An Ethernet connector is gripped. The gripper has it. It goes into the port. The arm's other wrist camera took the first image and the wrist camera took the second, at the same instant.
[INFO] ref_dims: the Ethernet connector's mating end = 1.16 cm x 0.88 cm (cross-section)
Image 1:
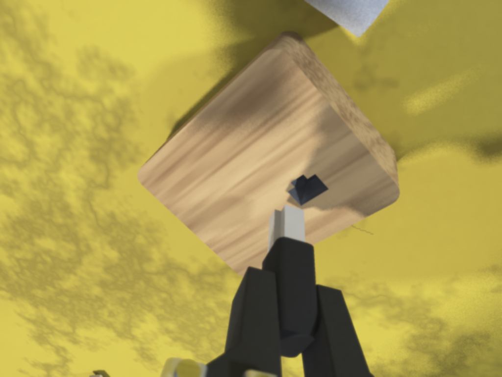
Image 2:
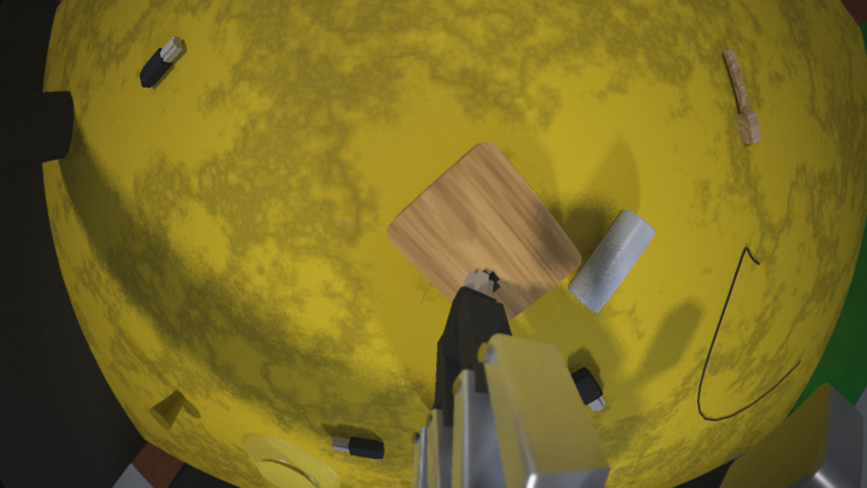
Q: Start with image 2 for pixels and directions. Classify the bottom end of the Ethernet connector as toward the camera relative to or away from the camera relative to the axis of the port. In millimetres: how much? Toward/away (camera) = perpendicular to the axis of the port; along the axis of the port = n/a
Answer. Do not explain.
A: toward, 6 mm
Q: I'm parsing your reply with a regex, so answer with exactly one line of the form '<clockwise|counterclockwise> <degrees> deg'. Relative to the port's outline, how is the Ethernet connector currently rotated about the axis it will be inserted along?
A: counterclockwise 26 deg
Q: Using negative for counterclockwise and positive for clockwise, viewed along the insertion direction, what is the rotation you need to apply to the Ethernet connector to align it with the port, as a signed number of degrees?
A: +26°
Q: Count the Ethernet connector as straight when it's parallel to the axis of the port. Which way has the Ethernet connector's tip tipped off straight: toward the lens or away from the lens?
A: Toward the lens, by 7°.
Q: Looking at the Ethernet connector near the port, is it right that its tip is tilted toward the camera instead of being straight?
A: Yes
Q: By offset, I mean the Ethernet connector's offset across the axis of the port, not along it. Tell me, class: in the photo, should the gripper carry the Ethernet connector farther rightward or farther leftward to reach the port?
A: It should carry it farther rightward.
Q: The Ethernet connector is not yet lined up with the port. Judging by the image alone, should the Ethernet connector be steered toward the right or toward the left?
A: Toward the right
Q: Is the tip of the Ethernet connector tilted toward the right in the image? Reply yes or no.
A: yes
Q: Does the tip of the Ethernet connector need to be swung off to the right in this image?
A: No.
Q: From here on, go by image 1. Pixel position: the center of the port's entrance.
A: (307, 190)
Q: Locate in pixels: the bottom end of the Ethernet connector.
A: (287, 218)
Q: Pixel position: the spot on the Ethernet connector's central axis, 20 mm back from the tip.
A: (287, 268)
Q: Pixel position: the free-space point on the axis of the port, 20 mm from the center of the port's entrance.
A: (299, 226)
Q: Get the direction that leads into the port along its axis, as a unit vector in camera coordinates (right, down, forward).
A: [0.24, -0.54, 0.81]
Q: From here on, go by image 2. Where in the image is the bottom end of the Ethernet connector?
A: (478, 281)
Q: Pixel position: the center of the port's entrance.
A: (487, 282)
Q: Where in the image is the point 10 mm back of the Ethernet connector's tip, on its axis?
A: (476, 294)
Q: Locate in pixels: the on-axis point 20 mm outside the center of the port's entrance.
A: (492, 302)
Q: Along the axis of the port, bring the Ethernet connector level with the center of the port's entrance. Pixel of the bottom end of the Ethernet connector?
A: (476, 272)
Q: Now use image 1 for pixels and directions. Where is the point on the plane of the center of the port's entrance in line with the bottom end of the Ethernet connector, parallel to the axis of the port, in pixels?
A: (292, 201)
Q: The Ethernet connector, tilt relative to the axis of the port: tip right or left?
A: left
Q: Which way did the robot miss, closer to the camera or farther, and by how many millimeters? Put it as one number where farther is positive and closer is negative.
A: +6 mm
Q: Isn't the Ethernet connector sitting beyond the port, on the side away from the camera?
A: Yes
